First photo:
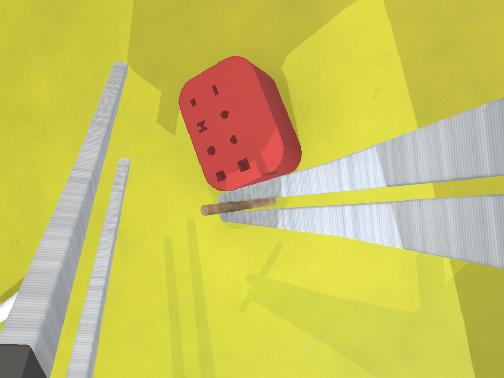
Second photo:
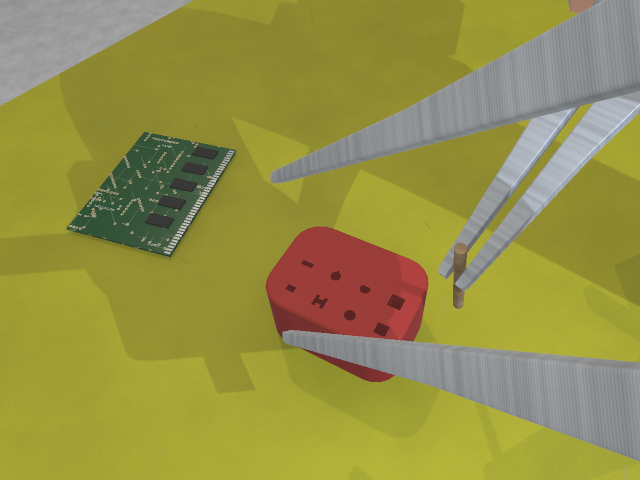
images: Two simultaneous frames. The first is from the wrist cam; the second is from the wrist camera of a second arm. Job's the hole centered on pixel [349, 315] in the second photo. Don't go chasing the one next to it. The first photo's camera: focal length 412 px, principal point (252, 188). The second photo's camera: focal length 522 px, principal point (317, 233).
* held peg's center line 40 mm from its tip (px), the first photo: (218, 208)
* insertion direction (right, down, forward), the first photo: [0.38, -0.02, 0.93]
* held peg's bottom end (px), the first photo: (272, 201)
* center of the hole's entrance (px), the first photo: (211, 151)
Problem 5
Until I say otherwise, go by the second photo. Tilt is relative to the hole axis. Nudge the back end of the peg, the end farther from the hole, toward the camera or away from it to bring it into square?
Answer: Away from it
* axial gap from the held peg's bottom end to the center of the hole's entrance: 0.0035 m
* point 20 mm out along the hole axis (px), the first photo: (191, 148)
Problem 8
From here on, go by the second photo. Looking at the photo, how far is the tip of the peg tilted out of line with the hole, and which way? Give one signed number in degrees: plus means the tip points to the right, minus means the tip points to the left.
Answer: 7°
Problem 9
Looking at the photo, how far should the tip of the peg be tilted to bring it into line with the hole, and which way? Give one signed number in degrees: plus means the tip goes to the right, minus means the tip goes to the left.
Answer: -7°
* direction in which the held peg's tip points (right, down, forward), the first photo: [0.57, -0.05, 0.82]
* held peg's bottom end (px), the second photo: (458, 303)
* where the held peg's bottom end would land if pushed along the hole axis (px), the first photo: (274, 200)
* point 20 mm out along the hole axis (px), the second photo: (348, 288)
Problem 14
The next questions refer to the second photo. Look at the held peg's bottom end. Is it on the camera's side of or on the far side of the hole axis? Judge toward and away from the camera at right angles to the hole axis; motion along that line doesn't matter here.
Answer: far side
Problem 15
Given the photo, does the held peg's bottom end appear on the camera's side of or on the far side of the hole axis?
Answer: far side
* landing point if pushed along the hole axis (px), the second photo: (456, 308)
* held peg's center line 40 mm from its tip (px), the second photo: (460, 260)
